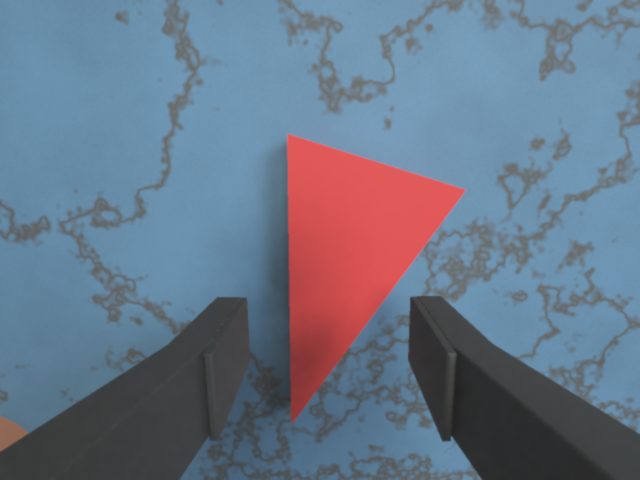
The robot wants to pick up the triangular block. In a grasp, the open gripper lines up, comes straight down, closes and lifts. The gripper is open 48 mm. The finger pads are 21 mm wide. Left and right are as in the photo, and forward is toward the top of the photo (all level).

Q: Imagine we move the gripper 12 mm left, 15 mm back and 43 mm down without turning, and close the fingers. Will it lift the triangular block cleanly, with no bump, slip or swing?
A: No

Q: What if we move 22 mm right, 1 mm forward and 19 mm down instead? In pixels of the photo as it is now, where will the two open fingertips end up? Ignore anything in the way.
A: (323, 304) and (461, 303)

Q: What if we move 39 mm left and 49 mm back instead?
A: (135, 466) and (280, 467)

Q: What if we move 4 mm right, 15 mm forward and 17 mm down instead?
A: (268, 264) and (410, 263)

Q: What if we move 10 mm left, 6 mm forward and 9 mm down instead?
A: (224, 301) and (373, 300)

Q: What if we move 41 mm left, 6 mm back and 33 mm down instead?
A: (163, 306) and (284, 305)

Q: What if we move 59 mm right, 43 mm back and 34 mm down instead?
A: (412, 392) and (531, 392)

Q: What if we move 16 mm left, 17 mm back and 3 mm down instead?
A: (201, 374) and (352, 374)
